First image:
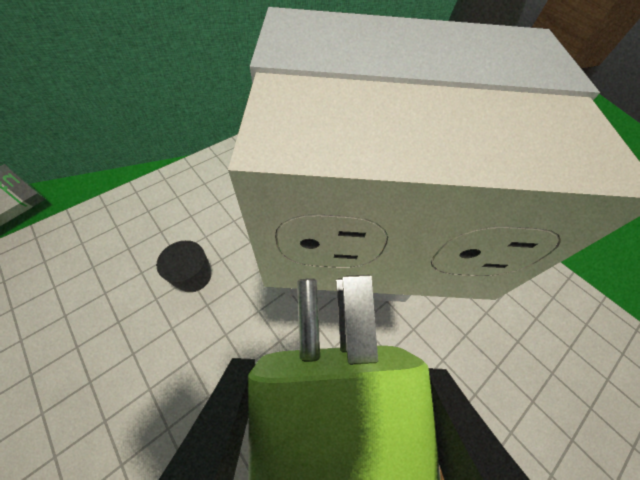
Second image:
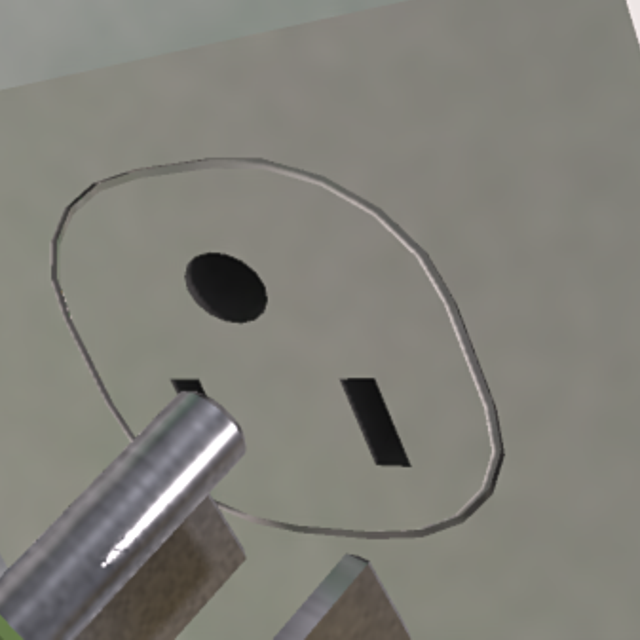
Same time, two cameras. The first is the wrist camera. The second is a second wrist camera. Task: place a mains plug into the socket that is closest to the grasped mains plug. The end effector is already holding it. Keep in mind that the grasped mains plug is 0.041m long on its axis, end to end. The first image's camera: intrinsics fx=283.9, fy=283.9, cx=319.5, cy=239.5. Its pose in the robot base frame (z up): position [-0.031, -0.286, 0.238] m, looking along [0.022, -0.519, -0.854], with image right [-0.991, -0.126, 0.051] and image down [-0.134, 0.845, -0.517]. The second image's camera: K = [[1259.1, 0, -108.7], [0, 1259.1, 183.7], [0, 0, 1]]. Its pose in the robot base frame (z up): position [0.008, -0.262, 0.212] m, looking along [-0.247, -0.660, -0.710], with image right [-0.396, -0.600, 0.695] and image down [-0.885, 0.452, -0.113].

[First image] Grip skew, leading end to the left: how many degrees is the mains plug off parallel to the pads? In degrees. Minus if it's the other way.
+6

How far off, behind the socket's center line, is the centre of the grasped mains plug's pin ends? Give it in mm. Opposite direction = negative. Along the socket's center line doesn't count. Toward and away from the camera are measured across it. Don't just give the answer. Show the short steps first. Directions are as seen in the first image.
The first image: leading end at (331, 277), socket at (330, 245)
The second image: leading end at (260, 491), socket at (257, 360)
Let g be the gap along the axis, d the offset away from the first image's camera, and s the offset to the right in the first image
s ≈ 0.3 mm
In the first image it looks 8.0 mm out along the axis: 0.86 g + 0.5 d = 8.0
In the second image it looks 3.8 mm across the axis (right is positive): -0.67 d + 0.74 s = 3.8
Solving: g = 12.4 mm, d = -5.3 mm
=> -5.3

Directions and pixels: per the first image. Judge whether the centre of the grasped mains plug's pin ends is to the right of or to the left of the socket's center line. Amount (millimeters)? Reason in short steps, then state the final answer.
Leading end at (331, 277), socket at (330, 245)
Gap along the axis ≈ 12.3 mm
Pushed straight in, it lands at (332, 235)
Its miss has a component of 1.3 px to the right
Scale that way ≈ 3.65 px/mm
Offset = 1.3 / 3.65 = 0.4 mm
=> 0.4 mm right

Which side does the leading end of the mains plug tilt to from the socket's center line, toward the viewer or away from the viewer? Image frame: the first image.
Toward

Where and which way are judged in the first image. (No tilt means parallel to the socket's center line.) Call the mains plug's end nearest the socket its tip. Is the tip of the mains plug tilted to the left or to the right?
The tip is tilted to the left.

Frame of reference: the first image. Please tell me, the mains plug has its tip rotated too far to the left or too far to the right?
Too far to the left.
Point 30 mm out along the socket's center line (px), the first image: (327, 359)
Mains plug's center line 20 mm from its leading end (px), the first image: (335, 365)
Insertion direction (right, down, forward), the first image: [0.04, -0.85, 0.52]
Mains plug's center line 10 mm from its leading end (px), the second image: (145, 617)
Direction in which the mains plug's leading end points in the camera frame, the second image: [0.72, -0.62, 0.31]
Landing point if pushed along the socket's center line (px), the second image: (333, 358)
